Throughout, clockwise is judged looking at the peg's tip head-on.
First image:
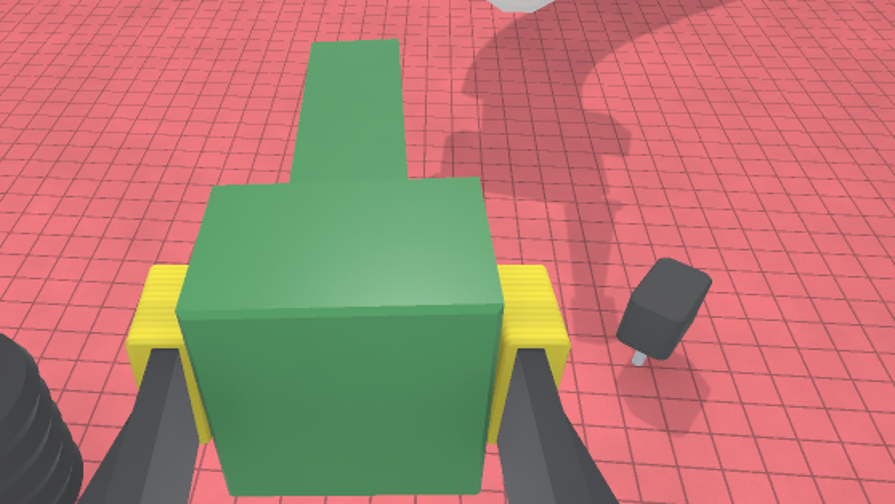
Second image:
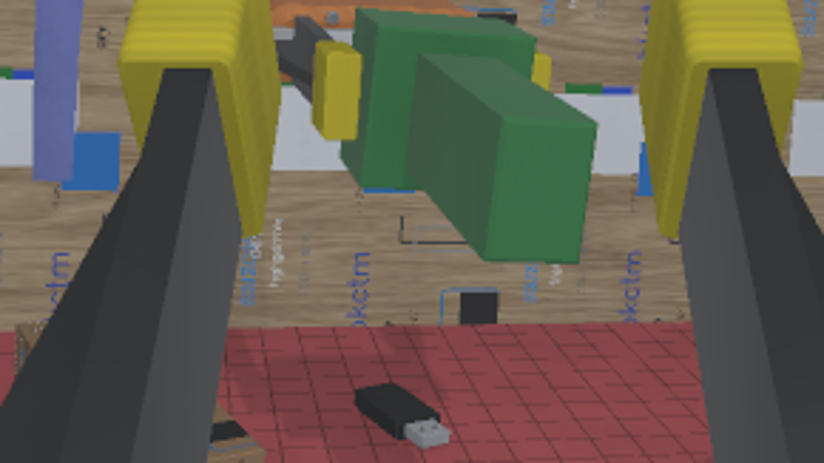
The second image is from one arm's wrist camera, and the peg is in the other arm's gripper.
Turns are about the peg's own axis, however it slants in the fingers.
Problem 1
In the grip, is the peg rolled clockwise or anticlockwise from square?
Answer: clockwise
